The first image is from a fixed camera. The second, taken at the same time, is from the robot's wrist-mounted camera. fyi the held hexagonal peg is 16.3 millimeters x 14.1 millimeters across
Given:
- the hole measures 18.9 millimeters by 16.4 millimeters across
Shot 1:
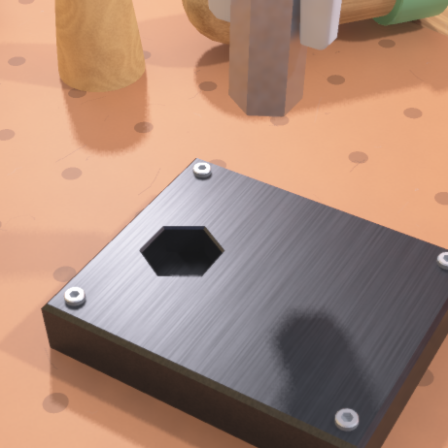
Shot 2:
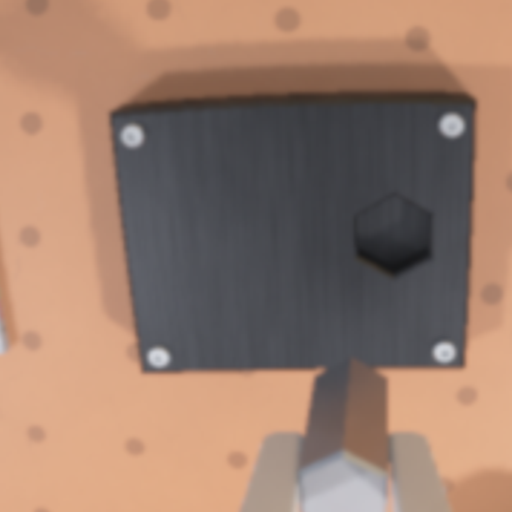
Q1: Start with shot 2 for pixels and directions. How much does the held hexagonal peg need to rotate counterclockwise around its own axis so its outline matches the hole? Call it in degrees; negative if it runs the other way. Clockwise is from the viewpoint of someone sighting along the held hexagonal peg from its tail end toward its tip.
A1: 1

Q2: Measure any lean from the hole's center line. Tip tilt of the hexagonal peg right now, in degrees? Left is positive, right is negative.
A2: -2°

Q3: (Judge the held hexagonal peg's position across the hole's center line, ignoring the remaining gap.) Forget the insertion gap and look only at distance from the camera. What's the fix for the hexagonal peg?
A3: Move it toward the camera.

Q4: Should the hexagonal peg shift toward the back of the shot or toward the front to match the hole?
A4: Toward the front

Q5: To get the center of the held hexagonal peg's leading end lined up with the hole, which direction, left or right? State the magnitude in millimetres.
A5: 11.7 mm right

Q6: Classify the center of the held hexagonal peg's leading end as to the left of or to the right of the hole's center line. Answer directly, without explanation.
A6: left
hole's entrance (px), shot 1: x=181, y=250
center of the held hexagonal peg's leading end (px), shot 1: x=265, y=99
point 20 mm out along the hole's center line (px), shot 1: x=177, y=183
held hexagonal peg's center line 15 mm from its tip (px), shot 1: x=268, y=39
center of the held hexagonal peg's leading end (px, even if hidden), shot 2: x=351, y=393
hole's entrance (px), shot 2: x=394, y=237
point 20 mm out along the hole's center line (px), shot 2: x=400, y=266
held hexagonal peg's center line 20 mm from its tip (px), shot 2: x=346, y=448
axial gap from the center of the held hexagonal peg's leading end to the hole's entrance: 33.0 mm
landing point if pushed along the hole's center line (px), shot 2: x=350, y=325
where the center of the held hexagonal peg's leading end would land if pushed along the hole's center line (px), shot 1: x=263, y=213

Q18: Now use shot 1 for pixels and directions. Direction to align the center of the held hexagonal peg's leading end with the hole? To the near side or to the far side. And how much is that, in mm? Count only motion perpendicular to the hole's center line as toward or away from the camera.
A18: 12.5 mm to the near side

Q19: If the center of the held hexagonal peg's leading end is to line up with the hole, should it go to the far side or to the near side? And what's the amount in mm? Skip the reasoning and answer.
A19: 12.5 mm to the near side
